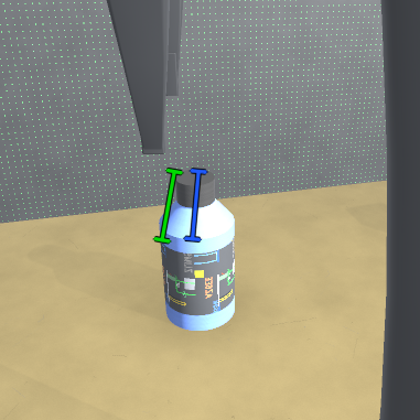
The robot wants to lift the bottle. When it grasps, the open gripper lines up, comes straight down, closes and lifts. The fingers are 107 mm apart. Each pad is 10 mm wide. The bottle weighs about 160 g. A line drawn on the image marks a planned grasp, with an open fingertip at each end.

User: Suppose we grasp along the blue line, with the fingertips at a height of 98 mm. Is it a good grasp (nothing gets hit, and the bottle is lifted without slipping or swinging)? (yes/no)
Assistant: yes
